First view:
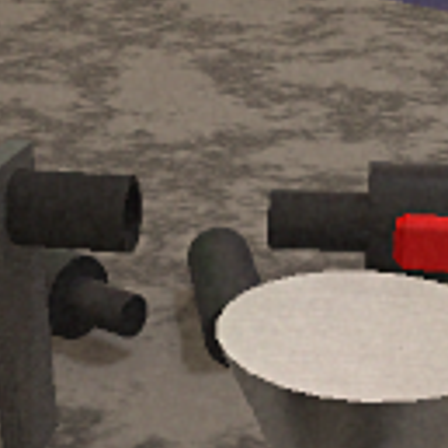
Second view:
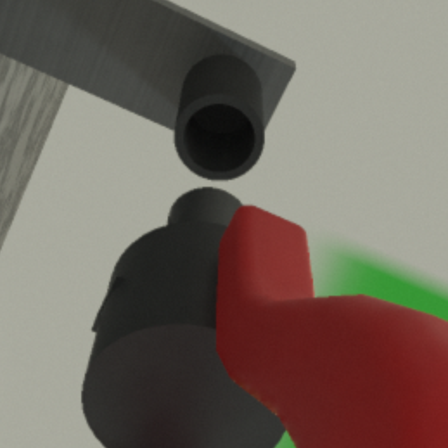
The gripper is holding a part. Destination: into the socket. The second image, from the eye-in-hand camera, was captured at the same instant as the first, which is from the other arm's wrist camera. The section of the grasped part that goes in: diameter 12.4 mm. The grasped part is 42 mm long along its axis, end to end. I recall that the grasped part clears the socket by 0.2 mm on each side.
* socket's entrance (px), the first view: [132, 215]
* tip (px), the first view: [269, 219]
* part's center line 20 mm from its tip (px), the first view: [366, 221]
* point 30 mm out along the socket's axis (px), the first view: [274, 225]
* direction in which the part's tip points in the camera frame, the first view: [-1.00, -0.03, 0.06]
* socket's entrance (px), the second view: [219, 138]
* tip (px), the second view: [208, 221]
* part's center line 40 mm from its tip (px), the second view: [187, 395]
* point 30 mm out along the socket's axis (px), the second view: [215, 209]
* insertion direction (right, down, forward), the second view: [0.00, -0.52, 0.85]
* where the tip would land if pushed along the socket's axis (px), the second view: [213, 152]
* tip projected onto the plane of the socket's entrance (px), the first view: [135, 209]
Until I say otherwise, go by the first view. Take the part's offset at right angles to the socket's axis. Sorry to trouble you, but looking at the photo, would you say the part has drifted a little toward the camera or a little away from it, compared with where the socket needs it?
away
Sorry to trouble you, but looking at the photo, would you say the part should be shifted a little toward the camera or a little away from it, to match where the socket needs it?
toward
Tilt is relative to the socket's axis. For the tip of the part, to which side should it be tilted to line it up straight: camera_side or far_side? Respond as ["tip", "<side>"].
["tip", "far_side"]
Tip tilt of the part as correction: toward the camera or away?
As correction, the tip should be tilted 5.2° away from the camera.
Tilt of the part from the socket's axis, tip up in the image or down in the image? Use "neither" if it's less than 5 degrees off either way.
neither
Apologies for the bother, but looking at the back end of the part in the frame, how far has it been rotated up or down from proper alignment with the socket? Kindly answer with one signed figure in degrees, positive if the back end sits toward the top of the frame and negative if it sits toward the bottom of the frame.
+2.5°
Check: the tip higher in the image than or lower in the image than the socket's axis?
higher
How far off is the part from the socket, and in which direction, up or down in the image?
1.1 mm up
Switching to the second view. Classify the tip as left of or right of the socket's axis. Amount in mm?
left, 0.8 mm
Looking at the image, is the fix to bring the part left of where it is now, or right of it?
The fix is to bring it right.
